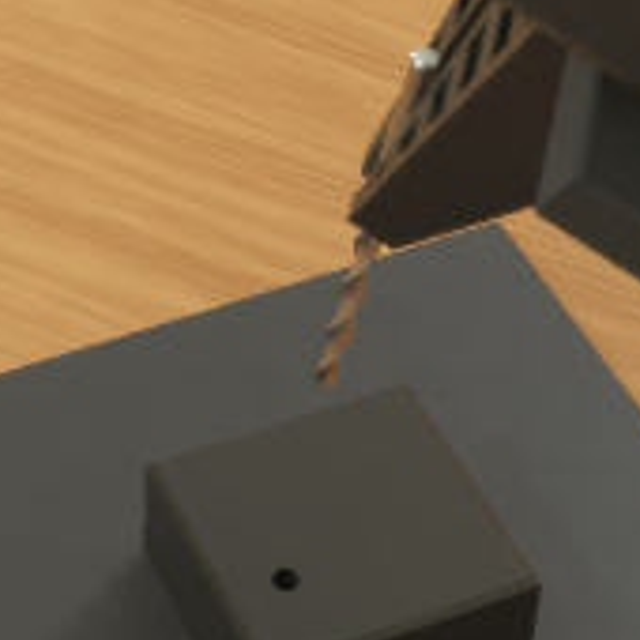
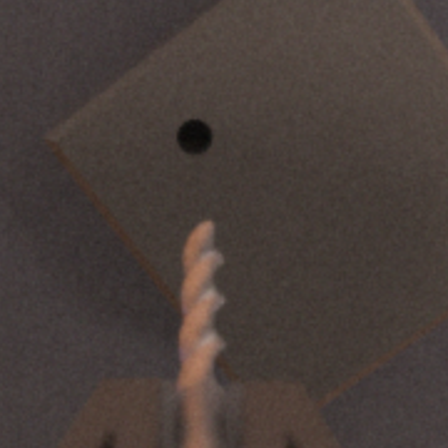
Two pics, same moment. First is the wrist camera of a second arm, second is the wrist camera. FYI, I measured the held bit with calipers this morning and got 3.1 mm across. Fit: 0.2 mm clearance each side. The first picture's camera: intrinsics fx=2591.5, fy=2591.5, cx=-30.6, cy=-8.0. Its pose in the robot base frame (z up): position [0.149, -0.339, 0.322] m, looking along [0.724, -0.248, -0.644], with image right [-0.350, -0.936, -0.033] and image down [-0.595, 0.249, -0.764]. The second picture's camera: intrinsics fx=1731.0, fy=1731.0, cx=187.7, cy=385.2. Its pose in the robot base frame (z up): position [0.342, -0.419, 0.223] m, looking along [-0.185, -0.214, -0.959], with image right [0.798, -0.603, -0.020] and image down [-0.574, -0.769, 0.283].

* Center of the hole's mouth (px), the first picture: x=285, y=579
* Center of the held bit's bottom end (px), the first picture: x=323, y=380
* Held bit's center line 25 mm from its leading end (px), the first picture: x=370, y=234
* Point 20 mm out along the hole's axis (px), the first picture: x=293, y=476
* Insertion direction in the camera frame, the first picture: [0.03, 0.76, 0.64]
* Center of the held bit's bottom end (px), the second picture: x=204, y=239
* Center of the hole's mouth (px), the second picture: x=194, y=137
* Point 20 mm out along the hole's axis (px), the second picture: x=190, y=171
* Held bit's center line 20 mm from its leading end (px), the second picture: x=202, y=345
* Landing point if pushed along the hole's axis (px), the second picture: x=208, y=162
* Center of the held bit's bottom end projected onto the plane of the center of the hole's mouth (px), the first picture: x=307, y=575
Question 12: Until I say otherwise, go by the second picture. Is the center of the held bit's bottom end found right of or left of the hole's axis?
Right
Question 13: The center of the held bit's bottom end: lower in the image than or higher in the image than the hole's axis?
Lower
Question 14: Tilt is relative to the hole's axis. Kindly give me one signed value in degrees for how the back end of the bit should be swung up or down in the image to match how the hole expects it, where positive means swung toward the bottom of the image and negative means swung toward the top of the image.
-9°
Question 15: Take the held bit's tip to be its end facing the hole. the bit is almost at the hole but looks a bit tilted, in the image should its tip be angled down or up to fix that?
its tip should be angled down.
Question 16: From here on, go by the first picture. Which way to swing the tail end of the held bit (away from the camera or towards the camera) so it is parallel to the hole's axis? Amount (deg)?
Away, 1°
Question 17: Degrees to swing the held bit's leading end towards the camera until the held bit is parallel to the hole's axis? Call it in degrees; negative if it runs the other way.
1
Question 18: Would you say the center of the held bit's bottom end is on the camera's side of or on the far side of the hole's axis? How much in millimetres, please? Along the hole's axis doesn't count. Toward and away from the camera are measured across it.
Far side, 1 mm
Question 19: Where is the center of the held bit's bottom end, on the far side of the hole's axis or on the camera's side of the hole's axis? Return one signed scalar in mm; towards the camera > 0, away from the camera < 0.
-1
